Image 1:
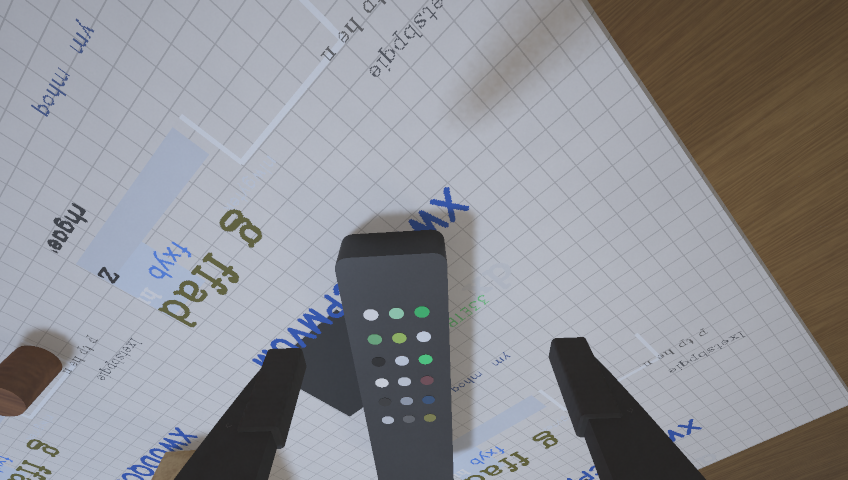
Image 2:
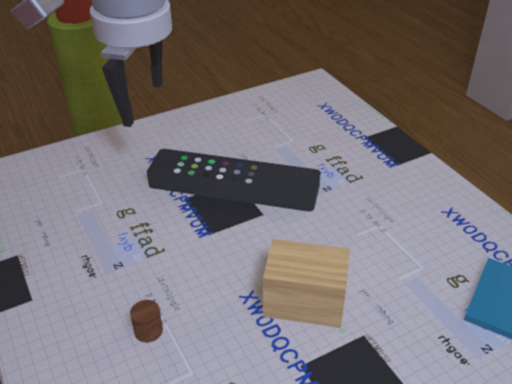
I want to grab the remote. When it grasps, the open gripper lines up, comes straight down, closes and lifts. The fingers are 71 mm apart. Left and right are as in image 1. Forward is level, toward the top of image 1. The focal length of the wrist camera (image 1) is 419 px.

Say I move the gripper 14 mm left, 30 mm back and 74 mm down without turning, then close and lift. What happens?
It's held firmly, and lifts cleanly.

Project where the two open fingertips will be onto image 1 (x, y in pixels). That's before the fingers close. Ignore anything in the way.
(319, 282) and (467, 277)

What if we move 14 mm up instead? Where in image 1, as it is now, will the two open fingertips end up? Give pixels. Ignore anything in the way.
(293, 398) and (564, 388)
